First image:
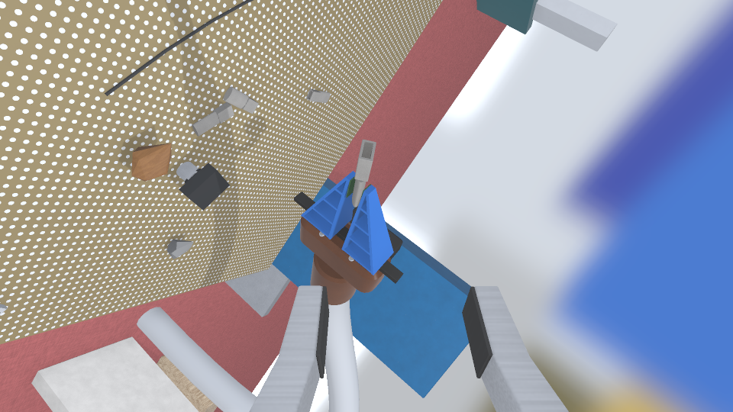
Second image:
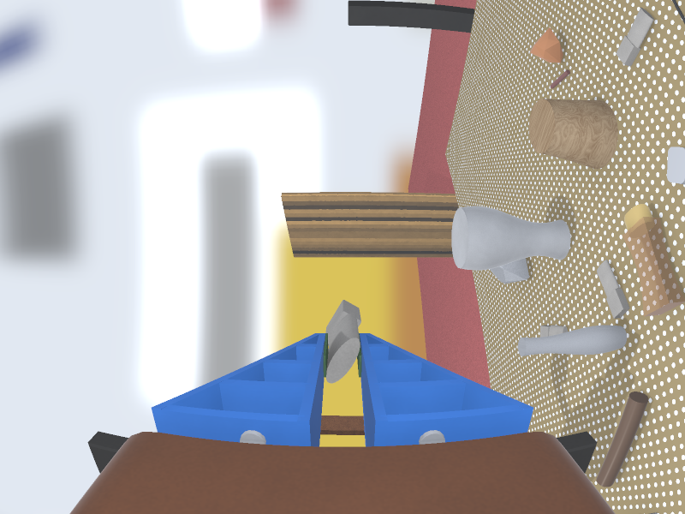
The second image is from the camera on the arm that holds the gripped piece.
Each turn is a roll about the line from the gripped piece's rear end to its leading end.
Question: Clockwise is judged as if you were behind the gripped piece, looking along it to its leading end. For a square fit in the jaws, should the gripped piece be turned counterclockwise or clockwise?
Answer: Counterclockwise

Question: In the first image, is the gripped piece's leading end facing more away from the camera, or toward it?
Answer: Toward
